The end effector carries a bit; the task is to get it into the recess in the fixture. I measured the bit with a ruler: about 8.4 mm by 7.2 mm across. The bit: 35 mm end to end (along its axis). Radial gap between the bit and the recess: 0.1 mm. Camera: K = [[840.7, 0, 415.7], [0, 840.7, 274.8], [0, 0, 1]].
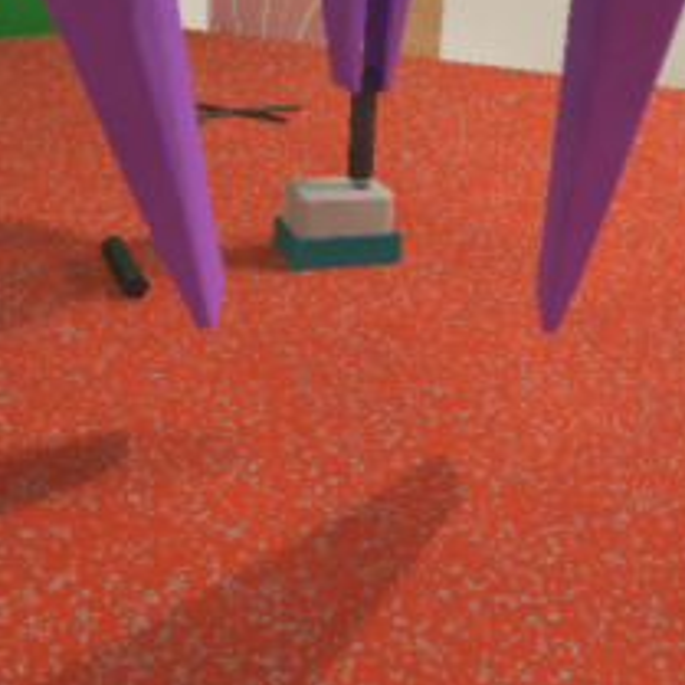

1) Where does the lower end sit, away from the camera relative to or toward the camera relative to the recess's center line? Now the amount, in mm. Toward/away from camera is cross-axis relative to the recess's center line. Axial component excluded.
Unclear from this view: somewhere between 6.0 mm toward and 11.0 mm away. I'd look again from closer, or from another side.
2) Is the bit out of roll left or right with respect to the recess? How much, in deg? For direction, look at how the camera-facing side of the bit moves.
Can't tell exactly from this view: somewhere between 39° left and 20° right. I'd look again from closer, or from another side.
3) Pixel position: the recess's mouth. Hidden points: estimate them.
(359, 186)
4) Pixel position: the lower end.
(359, 179)
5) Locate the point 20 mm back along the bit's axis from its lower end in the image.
(362, 117)
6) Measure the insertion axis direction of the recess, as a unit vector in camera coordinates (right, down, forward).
[-0.07, 0.93, 0.36]
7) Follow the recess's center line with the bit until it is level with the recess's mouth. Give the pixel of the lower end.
(359, 186)
